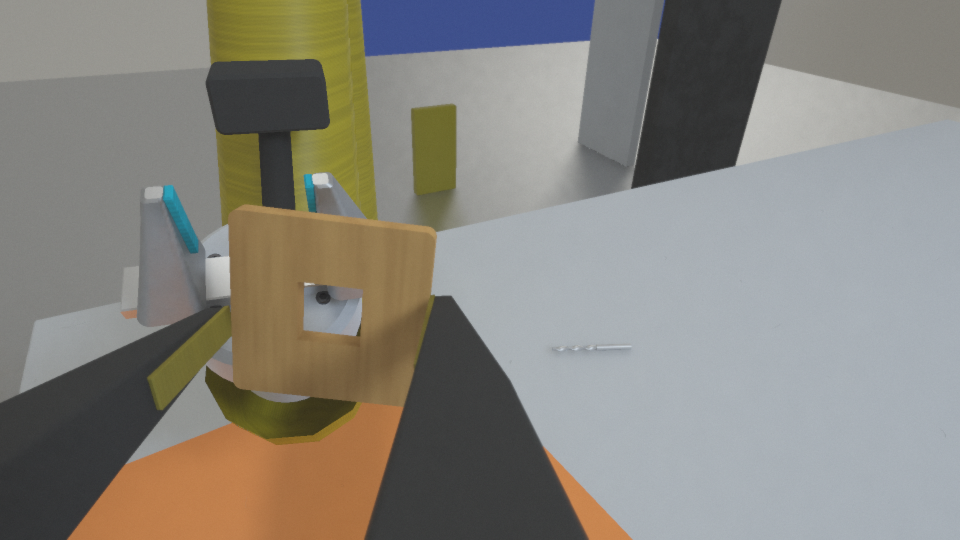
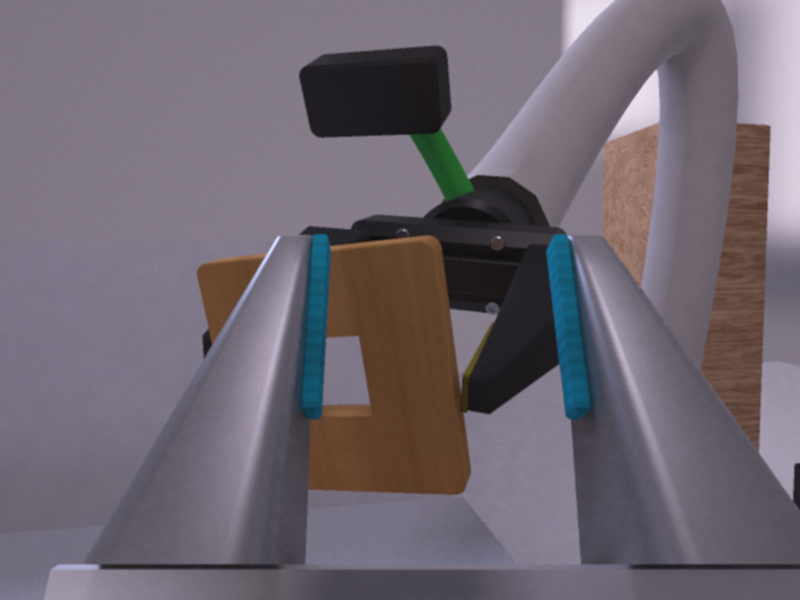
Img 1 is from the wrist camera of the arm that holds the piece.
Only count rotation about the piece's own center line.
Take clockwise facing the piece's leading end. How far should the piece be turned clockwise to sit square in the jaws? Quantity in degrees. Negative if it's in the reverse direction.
11
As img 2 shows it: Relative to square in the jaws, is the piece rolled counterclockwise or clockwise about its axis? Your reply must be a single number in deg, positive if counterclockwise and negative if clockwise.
11
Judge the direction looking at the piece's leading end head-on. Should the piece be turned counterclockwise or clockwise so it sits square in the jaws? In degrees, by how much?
11° clockwise
